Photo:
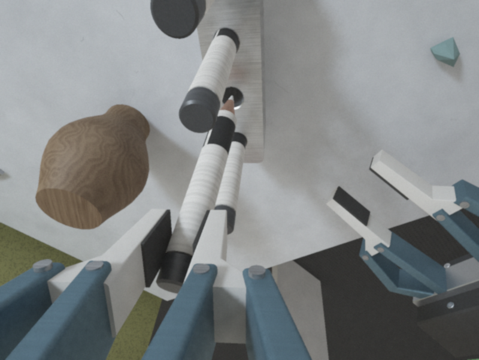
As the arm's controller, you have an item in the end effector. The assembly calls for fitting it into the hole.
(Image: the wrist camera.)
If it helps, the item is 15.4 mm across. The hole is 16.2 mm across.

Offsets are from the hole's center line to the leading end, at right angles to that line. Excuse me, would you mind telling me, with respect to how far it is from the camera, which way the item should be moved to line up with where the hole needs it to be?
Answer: Farther from the camera

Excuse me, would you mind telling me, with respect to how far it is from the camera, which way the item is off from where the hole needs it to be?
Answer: Too near the camera

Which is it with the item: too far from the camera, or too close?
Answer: Too close to the camera, 6 mm.

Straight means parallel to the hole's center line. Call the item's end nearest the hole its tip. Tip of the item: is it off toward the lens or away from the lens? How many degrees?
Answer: Toward the lens, 8°

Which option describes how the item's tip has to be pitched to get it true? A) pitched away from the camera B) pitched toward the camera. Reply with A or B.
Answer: A

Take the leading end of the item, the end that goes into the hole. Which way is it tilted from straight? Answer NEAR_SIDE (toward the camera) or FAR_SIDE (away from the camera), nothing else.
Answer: NEAR_SIDE

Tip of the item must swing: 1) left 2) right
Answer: 1

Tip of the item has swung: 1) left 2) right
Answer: 2
